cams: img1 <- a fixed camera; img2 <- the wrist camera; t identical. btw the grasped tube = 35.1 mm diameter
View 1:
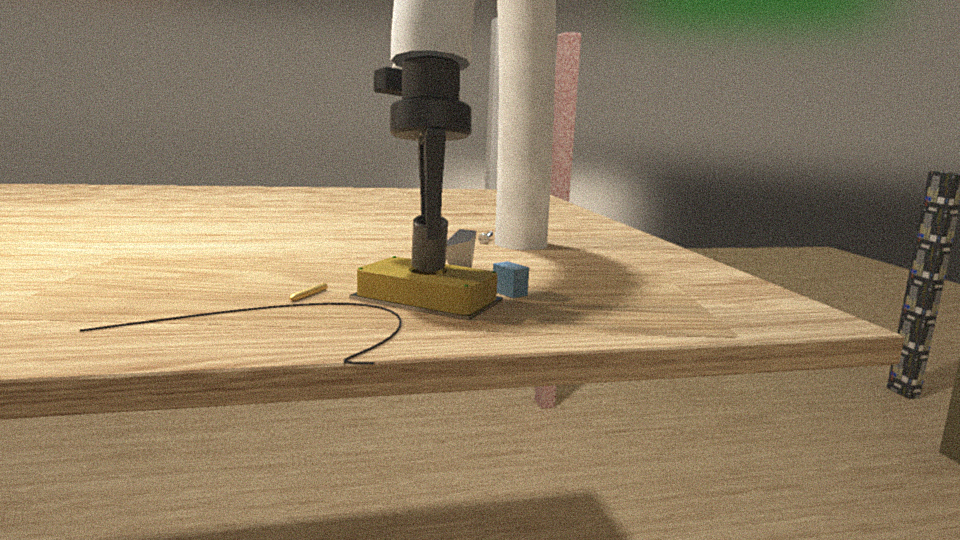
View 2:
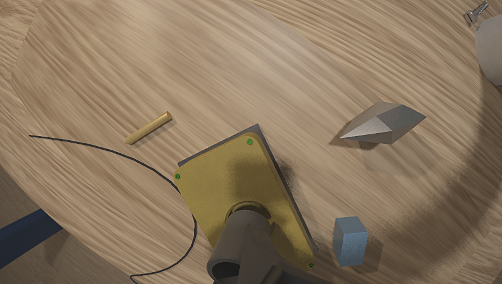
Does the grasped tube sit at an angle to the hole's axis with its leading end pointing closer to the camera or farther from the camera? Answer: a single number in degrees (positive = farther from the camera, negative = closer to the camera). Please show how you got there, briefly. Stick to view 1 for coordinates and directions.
If it were straight, the grasped tube would be seen about 77° from end-on
It's seen about 63° from end-on
Its back end leans 77 - 63 = 14° closer to the camera, so its leading end points farther from the camera
Final answer: 14

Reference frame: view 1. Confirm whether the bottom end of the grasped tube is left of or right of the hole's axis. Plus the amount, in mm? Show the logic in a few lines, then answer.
Leading end at [428, 263], hole at [428, 270]
Gap along the axis ≈ 6.8 mm
Pushed straight in, it lands at [428, 270]
Its miss has a component of 0.0 px left
Scale that way ≈ 0.98 px/mm
Offset = 0.0 / 0.98 = 0.0 mm
Final answer: 0.0 mm

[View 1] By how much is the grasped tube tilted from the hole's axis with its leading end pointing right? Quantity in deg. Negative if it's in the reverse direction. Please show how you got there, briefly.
Leading end at [428, 263]
20 mm back along its center line: [429, 245]
If it were straight, that would be at [428, 244]
The difference has a component of 0.6 px right
At about 1.0 px/mm, that's 0.6 / 1.0 = 0.6 mm
Its back end leans asin(0.6 / 20) = 2° that way, so its leading end points left
Final answer: -2

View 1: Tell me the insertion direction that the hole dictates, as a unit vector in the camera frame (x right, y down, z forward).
[-0.04, 0.97, 0.24]

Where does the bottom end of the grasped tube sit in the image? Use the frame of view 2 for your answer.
[248, 227]

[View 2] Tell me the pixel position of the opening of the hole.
[249, 223]

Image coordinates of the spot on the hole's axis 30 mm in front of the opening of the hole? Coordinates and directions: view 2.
[245, 243]

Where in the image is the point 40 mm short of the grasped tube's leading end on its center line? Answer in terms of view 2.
[235, 266]

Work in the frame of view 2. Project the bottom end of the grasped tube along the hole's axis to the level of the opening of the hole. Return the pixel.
[249, 223]
